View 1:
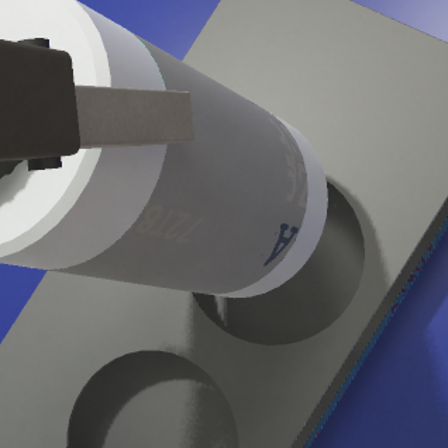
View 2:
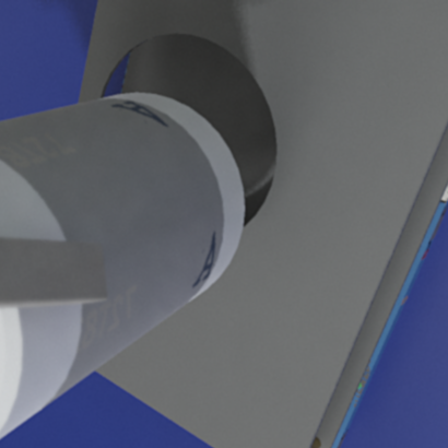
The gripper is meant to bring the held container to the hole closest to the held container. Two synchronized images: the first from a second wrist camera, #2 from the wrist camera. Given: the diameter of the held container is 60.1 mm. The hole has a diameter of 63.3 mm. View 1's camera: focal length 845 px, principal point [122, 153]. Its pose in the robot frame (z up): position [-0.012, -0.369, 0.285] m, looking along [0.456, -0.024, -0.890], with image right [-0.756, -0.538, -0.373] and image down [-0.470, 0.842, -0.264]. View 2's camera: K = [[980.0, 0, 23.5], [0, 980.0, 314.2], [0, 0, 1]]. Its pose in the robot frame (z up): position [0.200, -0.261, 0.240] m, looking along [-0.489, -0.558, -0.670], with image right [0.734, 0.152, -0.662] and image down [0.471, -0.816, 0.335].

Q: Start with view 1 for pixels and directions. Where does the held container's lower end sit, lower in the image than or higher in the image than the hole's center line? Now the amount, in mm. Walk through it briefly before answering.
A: Leading end at [240, 204], hole at [270, 252]
Gap along the axis ≈ 29.0 mm
Pushed straight in, it lands at [260, 221]
Its miss has a component of 31.5 px toward the top of the picture
Scale that way ≈ 2.82 px/mm
Offset = 31.5 / 2.82 = 11.2 mm
=> Higher, 11.2 mm
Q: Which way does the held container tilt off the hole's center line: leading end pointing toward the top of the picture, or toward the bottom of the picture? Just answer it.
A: Up
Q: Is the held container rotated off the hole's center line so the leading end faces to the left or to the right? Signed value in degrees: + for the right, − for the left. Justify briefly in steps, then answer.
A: Leading end at [240, 204]
50 mm back along its center line: [158, 175]
If it were straight, that would be at [194, 165]
The difference has a component of 37.4 px to the left
At about 3.52 px/mm, that's 37.4 / 3.52 = 10.6 mm
Its tail end leans asin(10.6 / 50) = 12° that way, so its leading end points to the right
=> 12
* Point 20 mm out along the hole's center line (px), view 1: [257, 242]
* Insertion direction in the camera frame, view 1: [0.37, 0.26, 0.89]
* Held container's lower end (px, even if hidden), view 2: [142, 201]
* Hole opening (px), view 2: [180, 142]
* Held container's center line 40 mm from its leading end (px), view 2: [74, 232]
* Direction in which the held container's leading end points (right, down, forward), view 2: [0.51, -0.28, 0.81]
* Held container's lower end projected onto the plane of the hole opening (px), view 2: [198, 176]
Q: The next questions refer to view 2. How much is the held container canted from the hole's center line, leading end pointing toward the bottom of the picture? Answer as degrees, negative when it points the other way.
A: 0
